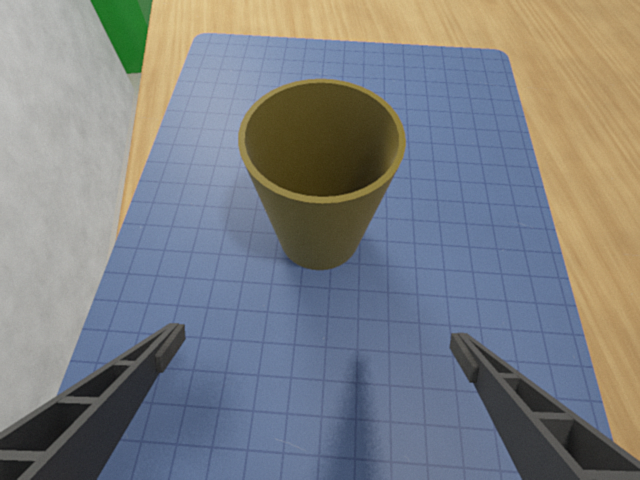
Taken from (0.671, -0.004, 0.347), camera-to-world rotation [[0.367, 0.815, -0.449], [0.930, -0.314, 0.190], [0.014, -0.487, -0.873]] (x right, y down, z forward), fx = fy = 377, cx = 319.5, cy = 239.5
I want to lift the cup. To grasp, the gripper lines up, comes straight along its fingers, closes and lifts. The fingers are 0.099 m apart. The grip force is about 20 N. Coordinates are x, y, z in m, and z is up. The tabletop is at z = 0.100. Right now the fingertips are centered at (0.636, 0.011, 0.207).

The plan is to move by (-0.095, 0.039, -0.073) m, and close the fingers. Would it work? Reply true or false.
true
